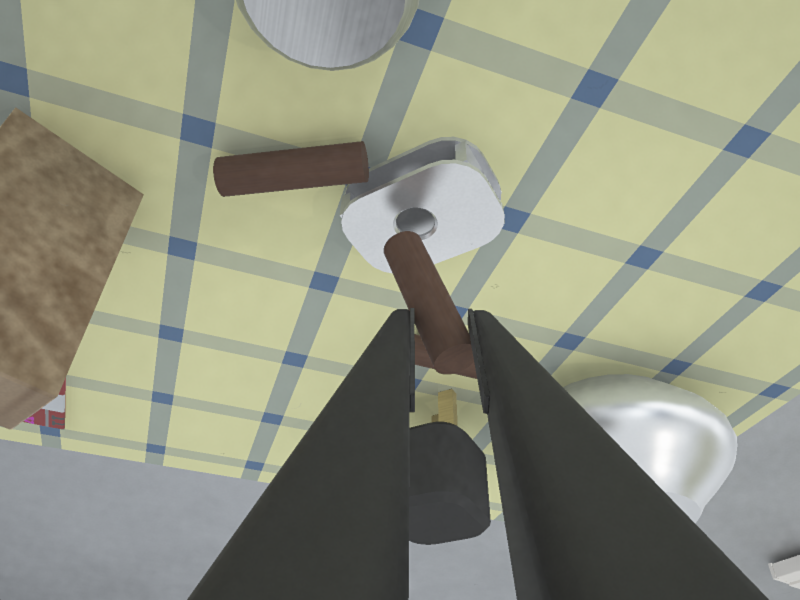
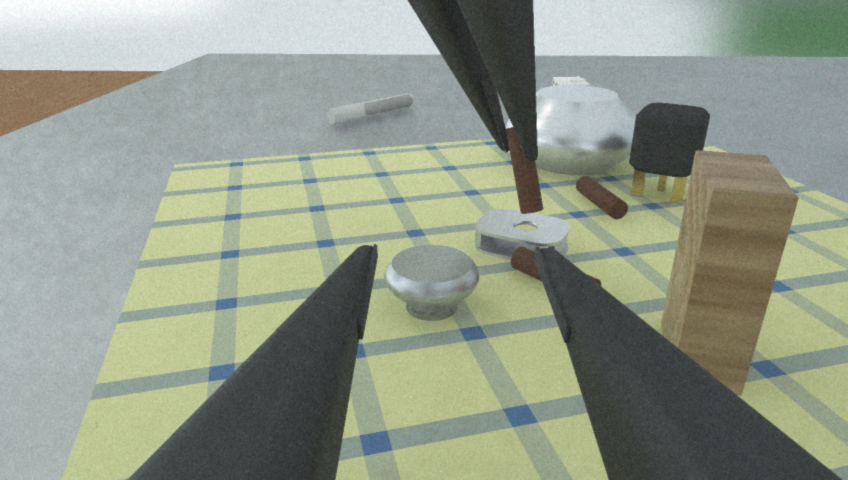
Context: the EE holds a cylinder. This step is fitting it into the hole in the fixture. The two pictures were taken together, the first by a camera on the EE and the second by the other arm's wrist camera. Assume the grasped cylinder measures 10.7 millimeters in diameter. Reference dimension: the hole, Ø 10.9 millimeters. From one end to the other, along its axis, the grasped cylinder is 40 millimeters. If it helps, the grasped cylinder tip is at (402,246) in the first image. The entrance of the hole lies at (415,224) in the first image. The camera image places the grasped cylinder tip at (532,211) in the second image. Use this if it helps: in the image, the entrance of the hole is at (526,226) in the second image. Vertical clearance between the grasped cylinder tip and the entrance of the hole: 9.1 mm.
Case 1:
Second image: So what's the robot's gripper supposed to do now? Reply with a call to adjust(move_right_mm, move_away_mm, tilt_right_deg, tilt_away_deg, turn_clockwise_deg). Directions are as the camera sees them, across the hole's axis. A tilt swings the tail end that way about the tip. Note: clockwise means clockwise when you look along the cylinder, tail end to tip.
adjust(-2.2, 2.6, 14, -13, 0)

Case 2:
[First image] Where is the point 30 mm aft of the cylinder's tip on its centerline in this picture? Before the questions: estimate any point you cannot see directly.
(441,328)

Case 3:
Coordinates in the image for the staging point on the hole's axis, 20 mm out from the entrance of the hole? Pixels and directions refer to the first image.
(415,277)

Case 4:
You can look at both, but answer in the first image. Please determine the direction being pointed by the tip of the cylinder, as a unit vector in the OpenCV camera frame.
[-0.30, -0.70, 0.65]

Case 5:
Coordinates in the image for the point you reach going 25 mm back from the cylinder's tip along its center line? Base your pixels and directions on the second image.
(522,158)

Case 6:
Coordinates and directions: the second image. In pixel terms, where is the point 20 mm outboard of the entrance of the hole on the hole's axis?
(529,187)

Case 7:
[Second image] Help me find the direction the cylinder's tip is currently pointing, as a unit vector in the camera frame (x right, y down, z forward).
[0.20, 0.96, 0.18]

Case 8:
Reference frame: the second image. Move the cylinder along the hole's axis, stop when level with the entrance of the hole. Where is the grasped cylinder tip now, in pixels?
(530,228)

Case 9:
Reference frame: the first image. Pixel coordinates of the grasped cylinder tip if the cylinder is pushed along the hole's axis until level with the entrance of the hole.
(403,223)

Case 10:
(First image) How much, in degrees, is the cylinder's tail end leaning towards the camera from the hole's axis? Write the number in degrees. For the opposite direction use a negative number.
1

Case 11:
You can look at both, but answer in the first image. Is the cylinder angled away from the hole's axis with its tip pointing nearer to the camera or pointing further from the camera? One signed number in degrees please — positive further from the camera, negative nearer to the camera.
1
